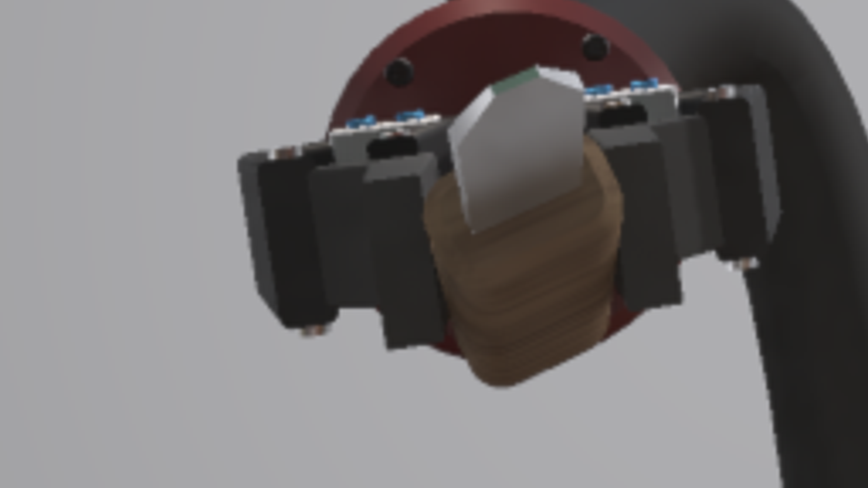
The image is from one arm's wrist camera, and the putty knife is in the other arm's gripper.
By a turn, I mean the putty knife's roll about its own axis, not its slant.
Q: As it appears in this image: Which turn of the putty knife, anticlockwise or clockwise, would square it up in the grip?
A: clockwise
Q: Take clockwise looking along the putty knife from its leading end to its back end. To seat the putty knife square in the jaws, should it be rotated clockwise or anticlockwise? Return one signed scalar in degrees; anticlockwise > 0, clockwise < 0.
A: -17
